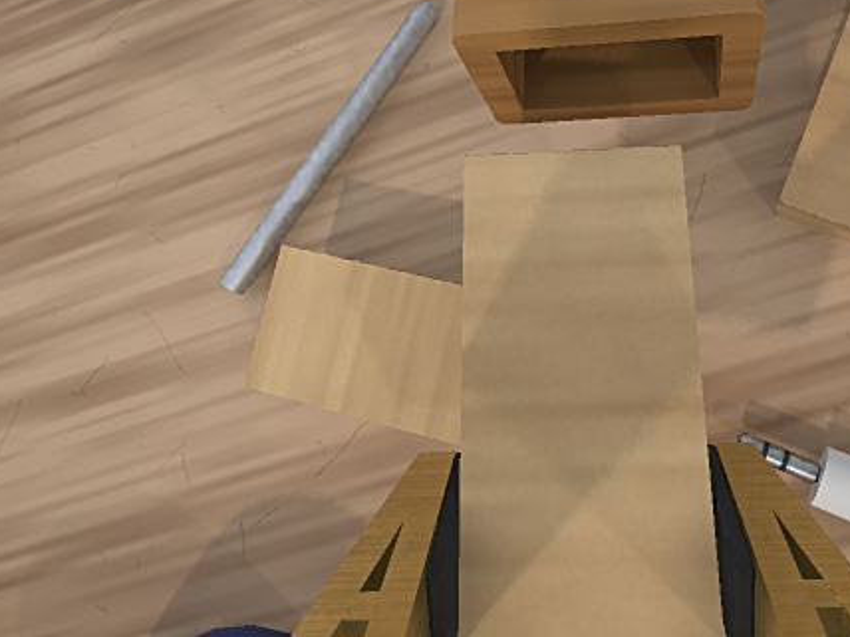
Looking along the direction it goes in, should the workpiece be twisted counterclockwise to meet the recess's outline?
Yes.
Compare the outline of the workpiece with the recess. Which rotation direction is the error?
Clockwise
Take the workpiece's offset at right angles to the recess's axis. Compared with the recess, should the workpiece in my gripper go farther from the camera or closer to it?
It should go closer to the camera.
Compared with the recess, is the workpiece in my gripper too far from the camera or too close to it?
It's too far from the camera.
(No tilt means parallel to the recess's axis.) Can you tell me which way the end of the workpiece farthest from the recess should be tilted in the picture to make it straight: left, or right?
Left
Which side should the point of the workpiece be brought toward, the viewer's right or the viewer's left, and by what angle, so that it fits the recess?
The viewer's right, 2°
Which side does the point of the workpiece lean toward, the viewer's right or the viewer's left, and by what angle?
The viewer's left, 2°
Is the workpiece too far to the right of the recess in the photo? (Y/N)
N
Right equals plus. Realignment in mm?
5.2 mm
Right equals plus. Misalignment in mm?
-5.2 mm
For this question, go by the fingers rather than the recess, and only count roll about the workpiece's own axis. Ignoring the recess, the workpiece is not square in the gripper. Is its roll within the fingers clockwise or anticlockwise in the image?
Anticlockwise
